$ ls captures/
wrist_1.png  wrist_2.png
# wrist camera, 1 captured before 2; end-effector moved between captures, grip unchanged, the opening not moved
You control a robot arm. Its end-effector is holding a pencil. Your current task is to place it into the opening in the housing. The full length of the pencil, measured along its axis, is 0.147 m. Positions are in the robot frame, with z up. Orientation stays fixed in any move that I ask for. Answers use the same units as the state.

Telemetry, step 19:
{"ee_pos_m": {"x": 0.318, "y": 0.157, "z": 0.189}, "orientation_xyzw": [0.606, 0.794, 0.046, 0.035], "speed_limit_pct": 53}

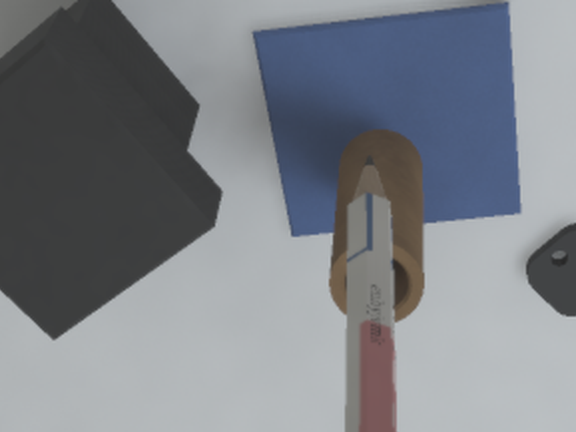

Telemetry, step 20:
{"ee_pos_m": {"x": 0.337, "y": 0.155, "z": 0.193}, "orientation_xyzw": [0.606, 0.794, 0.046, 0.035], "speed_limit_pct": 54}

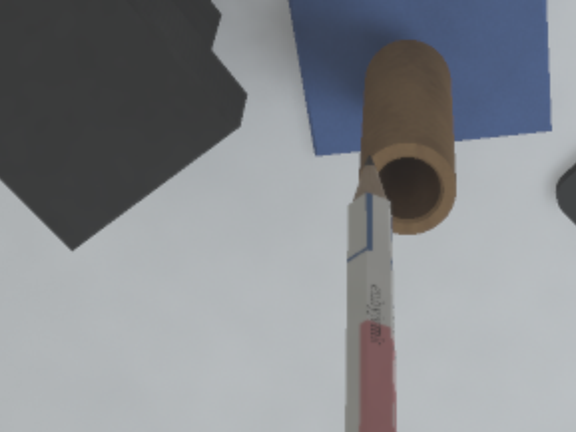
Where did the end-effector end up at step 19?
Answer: {"x": 0.318, "y": 0.157, "z": 0.189}

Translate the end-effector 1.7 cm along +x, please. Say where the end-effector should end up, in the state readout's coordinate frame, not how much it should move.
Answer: {"x": 0.354, "y": 0.155, "z": 0.193}
